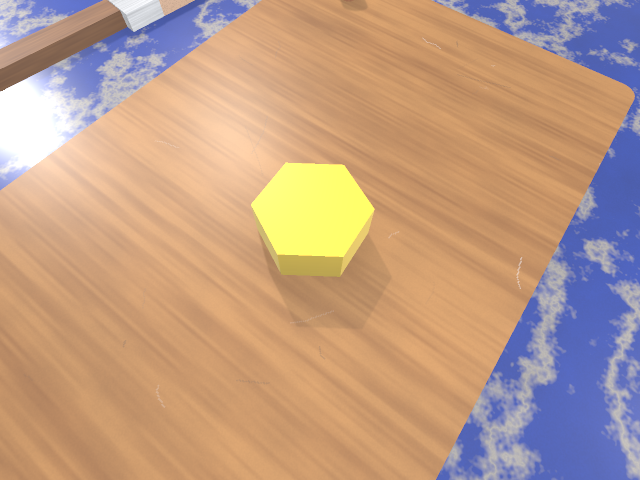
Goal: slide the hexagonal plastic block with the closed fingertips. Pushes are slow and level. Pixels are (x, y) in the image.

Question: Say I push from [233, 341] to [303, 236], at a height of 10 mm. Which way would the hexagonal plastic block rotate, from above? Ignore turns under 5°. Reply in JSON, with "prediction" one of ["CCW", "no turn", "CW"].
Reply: {"prediction": "no turn"}
